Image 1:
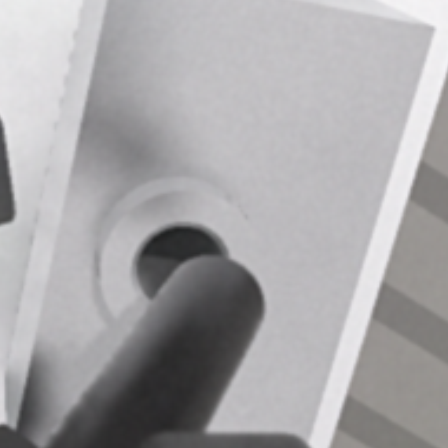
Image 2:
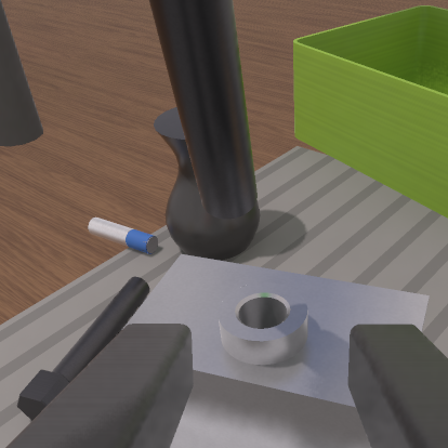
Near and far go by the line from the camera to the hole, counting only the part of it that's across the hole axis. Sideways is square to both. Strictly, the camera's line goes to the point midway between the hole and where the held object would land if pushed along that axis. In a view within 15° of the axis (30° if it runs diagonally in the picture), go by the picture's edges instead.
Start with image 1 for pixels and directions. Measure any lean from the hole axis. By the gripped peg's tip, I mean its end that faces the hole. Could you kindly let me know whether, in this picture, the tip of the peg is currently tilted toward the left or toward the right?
The tip is tilted toward the right.

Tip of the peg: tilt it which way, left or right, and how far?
18° to the left

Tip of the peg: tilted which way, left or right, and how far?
18° to the right

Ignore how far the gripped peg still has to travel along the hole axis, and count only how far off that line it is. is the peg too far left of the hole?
no

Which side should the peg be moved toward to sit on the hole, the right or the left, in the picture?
left

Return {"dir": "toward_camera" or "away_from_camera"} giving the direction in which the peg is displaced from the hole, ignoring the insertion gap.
{"dir": "toward_camera"}
